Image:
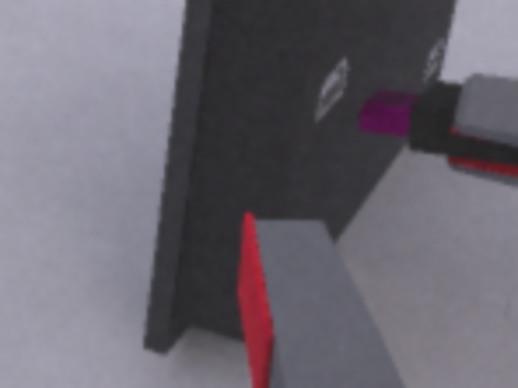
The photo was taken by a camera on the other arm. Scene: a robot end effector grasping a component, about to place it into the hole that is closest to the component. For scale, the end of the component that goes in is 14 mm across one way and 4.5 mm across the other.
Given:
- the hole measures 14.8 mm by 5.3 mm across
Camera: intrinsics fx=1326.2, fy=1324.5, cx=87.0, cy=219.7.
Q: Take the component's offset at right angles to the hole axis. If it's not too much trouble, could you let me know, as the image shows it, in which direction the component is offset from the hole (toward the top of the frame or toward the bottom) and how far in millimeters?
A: Toward the bottom of the frame, 1.9 mm

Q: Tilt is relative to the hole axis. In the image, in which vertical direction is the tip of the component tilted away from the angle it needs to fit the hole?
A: Down

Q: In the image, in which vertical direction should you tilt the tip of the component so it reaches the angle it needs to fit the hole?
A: Up

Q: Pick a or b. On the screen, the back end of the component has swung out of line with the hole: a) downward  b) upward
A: b
